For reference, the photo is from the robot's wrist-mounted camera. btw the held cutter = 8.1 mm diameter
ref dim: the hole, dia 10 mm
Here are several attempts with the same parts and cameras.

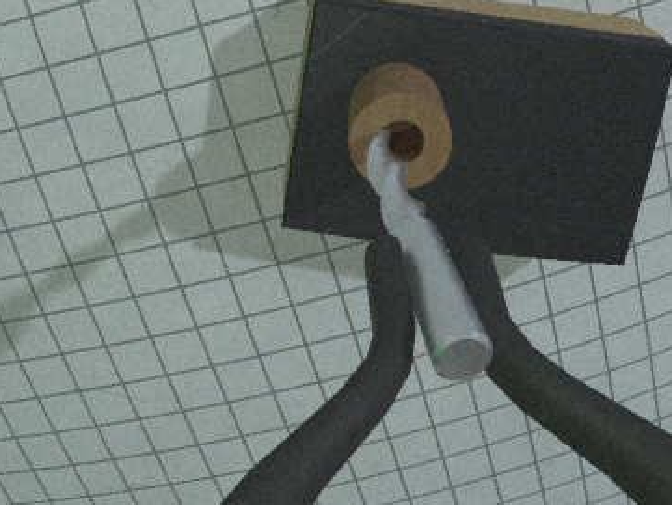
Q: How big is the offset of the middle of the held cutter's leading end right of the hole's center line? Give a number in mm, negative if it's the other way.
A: -5

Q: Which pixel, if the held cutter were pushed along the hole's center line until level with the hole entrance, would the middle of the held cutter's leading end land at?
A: (377, 141)

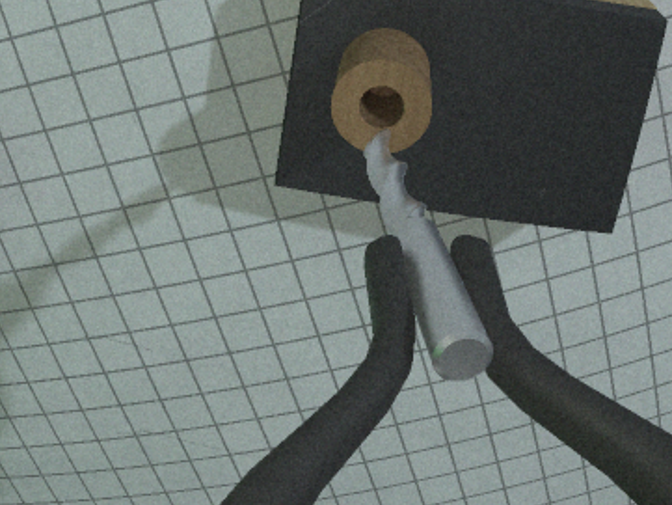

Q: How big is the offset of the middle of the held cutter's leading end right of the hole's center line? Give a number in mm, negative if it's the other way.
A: 0

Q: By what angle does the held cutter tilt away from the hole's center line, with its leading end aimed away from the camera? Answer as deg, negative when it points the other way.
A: 4

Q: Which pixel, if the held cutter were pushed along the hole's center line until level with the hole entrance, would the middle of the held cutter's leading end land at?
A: (378, 128)

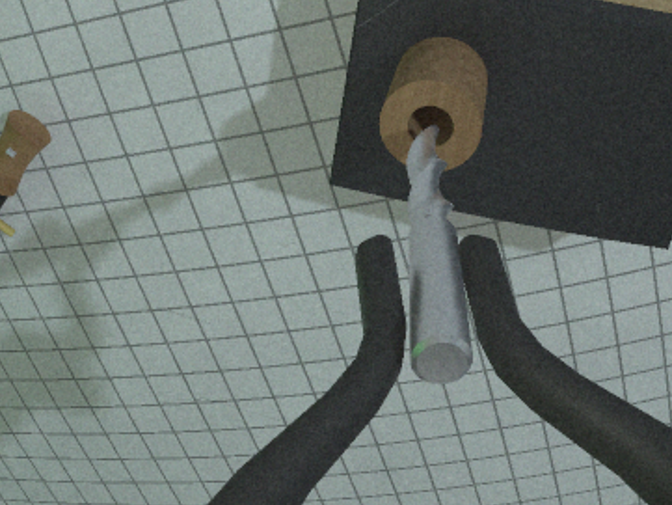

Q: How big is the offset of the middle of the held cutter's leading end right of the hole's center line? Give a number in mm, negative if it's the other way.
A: 0

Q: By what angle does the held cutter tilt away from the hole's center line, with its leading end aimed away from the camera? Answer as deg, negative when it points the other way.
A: 9

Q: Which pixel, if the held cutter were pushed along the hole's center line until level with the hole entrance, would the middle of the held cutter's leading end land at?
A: (426, 133)

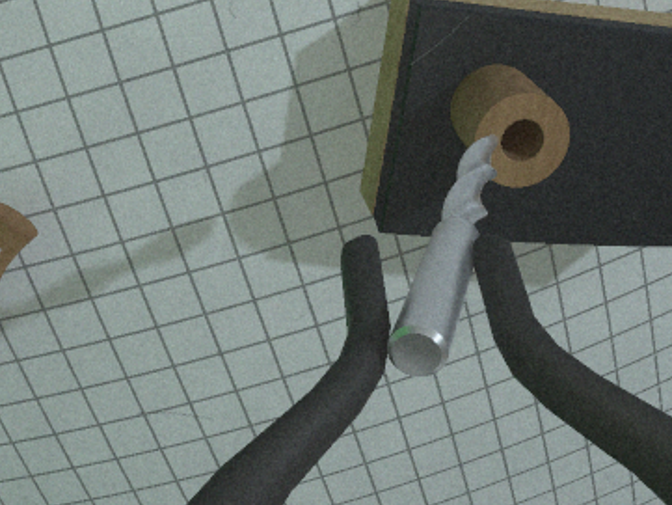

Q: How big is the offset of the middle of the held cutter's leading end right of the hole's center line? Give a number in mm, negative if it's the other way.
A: -10

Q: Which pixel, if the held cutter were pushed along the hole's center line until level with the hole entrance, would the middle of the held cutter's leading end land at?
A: (478, 140)

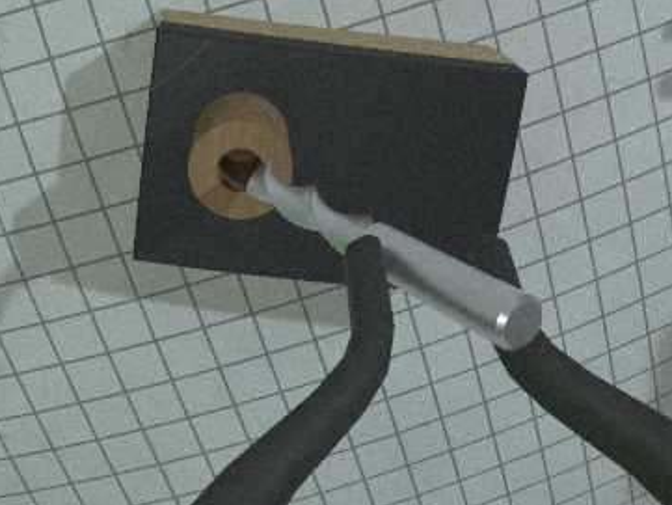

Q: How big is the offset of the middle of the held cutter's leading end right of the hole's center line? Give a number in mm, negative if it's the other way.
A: 4

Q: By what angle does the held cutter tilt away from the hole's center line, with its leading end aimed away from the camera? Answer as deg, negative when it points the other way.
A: 4

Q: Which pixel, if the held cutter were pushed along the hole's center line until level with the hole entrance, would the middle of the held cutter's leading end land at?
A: (258, 170)
